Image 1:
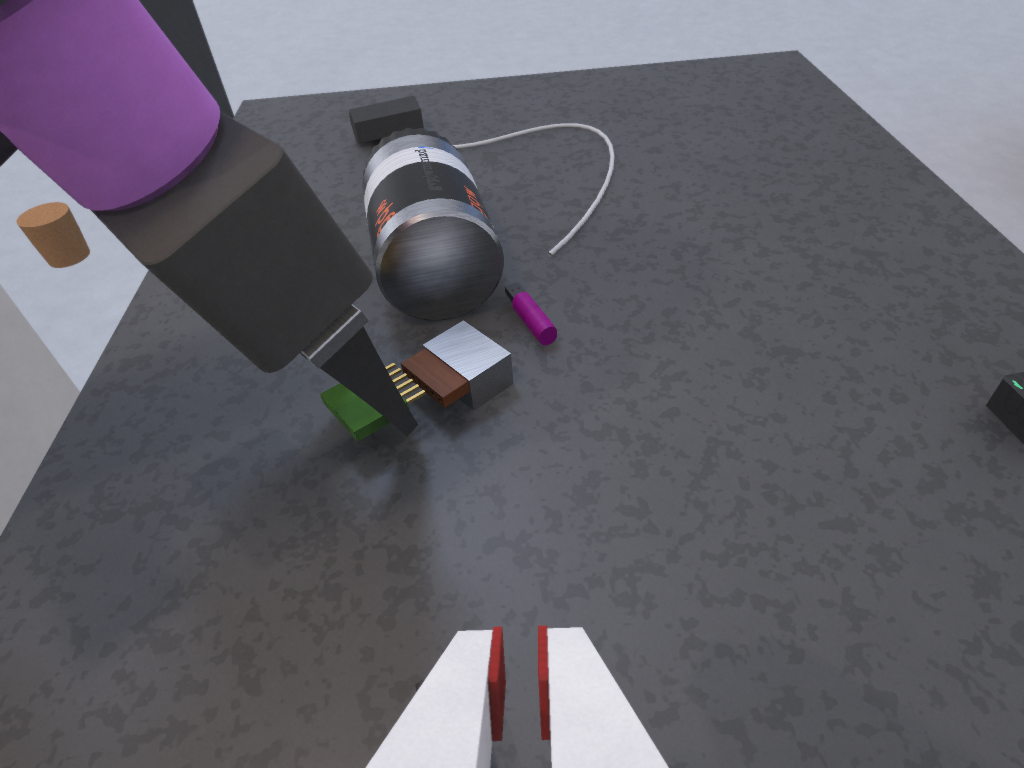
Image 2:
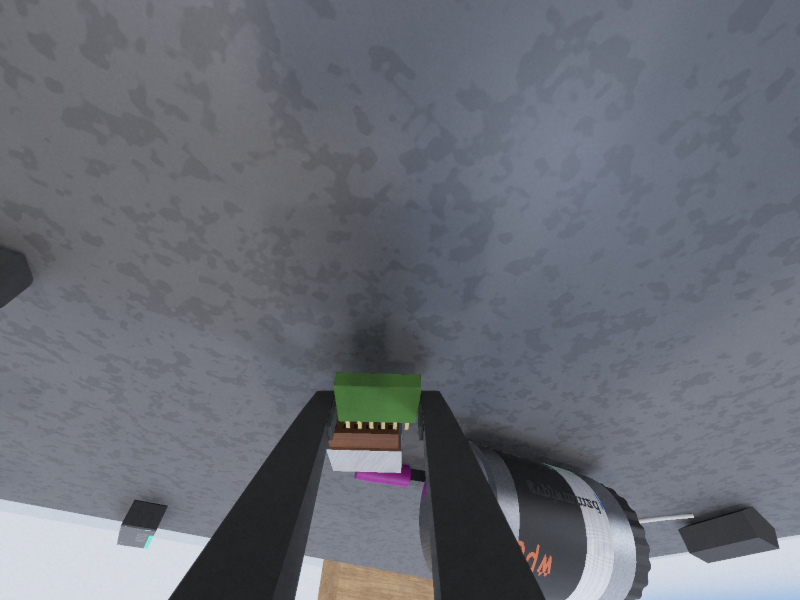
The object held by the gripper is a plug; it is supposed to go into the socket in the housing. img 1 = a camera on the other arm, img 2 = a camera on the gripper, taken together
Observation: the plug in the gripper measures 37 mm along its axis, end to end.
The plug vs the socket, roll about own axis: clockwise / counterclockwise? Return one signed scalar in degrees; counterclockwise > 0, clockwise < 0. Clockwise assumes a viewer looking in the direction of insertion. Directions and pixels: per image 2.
2

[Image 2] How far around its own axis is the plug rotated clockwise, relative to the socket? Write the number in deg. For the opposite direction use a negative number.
-2

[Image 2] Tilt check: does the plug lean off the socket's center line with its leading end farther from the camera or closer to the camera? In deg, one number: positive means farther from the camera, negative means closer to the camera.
1

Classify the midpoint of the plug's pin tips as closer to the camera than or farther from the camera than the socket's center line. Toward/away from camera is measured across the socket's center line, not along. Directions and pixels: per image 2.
closer

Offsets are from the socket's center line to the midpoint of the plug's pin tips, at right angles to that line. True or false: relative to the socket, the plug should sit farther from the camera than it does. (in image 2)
True

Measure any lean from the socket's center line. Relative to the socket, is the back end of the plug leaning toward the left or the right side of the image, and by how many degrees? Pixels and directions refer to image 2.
Toward the right side, 3 degrees

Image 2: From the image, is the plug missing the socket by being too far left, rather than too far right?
No
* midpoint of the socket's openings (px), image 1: (422, 385)
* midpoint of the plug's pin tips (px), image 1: (409, 377)
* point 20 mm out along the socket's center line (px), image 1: (386, 407)
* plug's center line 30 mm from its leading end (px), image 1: (351, 409)
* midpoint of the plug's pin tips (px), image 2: (377, 427)
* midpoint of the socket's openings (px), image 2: (362, 426)
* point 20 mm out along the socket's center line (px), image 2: (358, 402)
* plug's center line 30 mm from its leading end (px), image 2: (377, 390)
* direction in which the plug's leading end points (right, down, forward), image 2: [-0.05, 0.72, 0.69]
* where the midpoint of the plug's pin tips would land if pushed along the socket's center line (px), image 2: (377, 429)
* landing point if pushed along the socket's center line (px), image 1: (412, 375)

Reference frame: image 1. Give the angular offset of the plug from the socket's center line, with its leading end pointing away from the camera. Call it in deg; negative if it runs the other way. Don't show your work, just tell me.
-1
